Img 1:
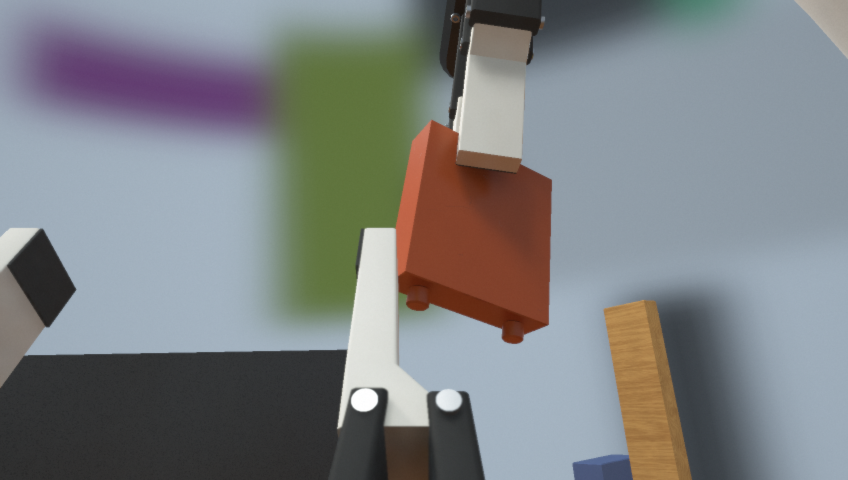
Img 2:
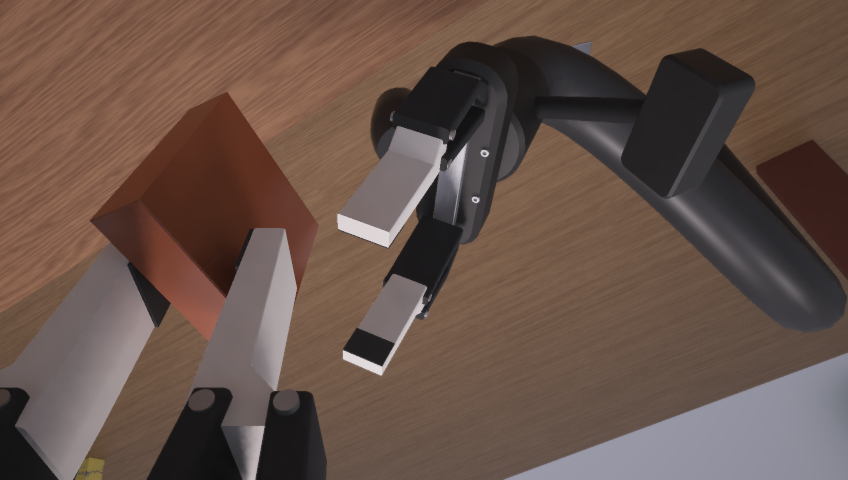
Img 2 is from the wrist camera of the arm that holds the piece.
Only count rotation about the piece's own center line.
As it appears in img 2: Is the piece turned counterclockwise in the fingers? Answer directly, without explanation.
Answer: yes
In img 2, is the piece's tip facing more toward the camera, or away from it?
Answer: away
